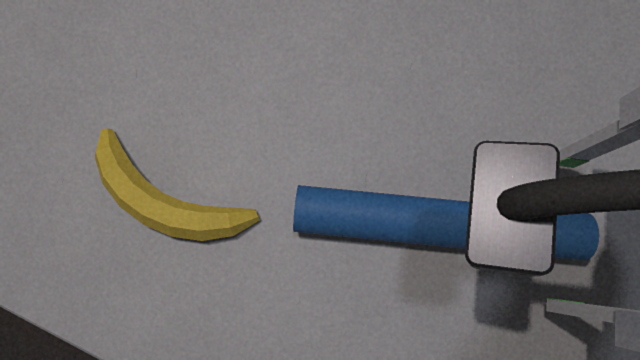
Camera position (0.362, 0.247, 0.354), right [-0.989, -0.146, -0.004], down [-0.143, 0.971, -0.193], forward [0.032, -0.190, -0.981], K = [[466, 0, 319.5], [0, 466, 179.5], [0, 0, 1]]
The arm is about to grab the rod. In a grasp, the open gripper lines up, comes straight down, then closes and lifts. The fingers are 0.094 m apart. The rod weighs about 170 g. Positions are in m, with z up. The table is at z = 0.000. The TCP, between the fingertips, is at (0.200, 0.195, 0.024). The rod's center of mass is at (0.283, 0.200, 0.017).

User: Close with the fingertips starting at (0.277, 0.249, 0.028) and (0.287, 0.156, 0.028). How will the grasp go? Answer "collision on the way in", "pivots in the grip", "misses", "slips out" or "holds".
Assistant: slips out
